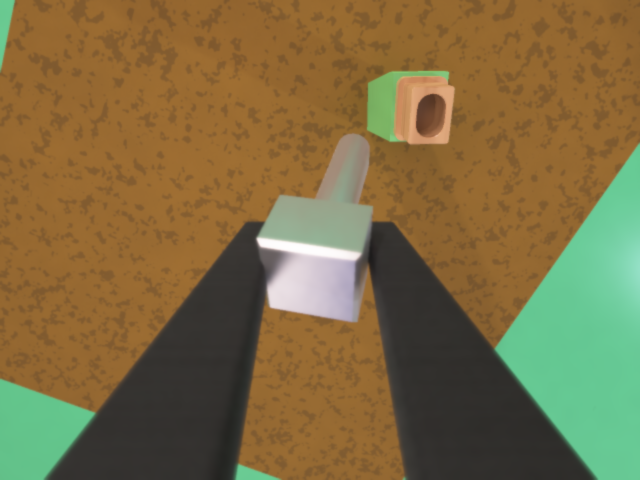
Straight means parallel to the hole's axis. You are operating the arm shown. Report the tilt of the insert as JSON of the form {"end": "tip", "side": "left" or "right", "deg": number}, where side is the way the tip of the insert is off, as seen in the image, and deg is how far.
{"end": "tip", "side": "right", "deg": 13}
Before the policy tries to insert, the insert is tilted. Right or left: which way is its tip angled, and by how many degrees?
Right, 13 degrees
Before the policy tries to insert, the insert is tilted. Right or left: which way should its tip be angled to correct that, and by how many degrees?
Left, 13 degrees
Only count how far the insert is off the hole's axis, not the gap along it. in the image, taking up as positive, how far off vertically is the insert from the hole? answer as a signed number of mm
-5.9 mm
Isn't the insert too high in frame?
No
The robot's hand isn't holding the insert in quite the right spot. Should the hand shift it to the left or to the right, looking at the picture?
It should shift it to the right.
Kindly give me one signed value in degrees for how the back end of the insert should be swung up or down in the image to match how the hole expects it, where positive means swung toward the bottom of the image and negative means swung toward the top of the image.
-16°
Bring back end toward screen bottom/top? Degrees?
Toward screen top, 16°
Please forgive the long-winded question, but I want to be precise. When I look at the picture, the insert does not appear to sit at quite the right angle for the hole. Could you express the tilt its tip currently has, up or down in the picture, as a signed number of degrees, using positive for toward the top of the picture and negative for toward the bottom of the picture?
+16°
